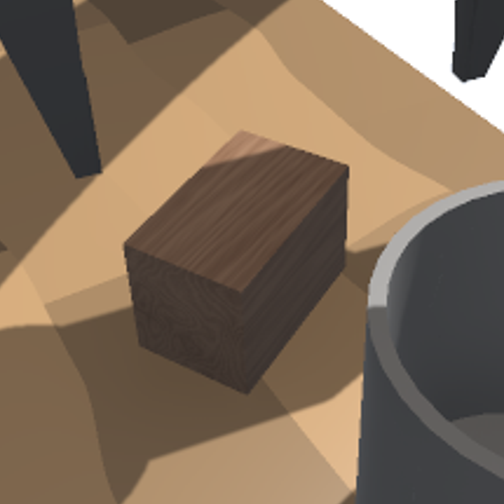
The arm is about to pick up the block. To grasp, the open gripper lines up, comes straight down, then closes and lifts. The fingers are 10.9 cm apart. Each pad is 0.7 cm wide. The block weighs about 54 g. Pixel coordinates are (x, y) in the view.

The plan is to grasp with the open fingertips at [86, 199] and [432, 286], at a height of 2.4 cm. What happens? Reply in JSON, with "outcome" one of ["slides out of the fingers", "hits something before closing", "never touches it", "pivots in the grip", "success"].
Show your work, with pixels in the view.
Way in: clear.
The fingers overlap it by 1.7 cm from their tips.
Width at the pads: 3.8 cm
Once gripped, the pads press on it about 10° from head-on.
Weight: about 54 g
Center of mass: [243, 256], 0.4 cm horizontally from the middle of where it's gripped
The pads can hold that.
Answer: {"outcome": "success"}
